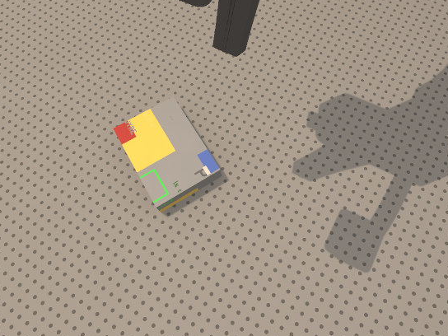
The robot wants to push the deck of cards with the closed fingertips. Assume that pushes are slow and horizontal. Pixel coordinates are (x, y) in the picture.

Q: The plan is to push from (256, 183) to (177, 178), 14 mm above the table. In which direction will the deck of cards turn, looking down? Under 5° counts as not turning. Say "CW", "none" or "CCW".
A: CW

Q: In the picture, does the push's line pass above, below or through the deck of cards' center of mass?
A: Below it

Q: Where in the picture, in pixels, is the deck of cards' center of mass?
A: (167, 152)

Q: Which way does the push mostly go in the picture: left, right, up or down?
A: left
